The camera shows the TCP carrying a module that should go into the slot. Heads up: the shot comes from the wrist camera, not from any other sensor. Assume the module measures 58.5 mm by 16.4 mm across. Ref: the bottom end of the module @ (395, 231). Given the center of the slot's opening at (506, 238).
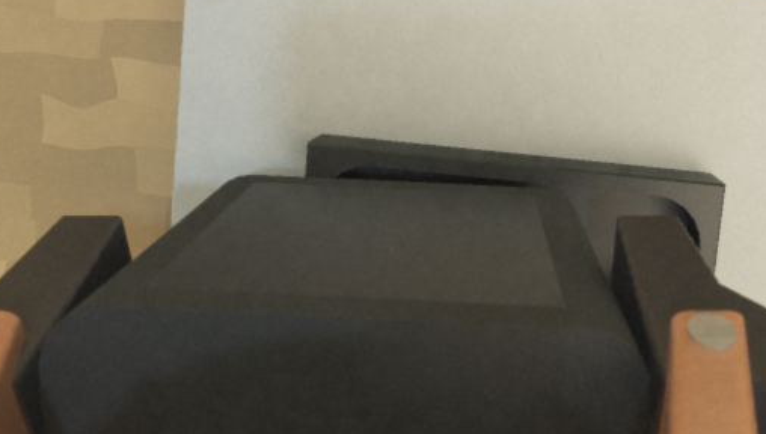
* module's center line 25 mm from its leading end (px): (377, 289)
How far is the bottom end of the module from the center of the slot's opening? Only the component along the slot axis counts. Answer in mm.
Can't tell exactly when looking along the axis: probably 0 to 8 mm. A look from the side would help.
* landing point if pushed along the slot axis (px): (397, 228)
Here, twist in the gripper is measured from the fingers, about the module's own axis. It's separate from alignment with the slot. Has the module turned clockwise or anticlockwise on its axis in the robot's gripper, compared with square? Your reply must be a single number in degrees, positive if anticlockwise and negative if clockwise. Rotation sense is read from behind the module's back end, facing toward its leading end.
-3
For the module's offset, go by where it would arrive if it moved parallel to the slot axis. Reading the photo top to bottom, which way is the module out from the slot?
Toward the top
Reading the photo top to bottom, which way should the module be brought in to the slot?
Toward the bottom
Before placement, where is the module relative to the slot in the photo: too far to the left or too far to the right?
It's too far to the left.
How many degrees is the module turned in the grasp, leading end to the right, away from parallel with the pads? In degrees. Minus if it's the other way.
0
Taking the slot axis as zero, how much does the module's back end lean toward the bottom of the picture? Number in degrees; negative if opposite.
3
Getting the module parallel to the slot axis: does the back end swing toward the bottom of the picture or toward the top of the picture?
up
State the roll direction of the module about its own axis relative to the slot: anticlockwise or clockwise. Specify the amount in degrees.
2 degrees anticlockwise
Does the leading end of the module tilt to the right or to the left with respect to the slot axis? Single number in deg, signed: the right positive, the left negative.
-3
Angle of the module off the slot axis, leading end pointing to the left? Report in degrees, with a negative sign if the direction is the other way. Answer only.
3
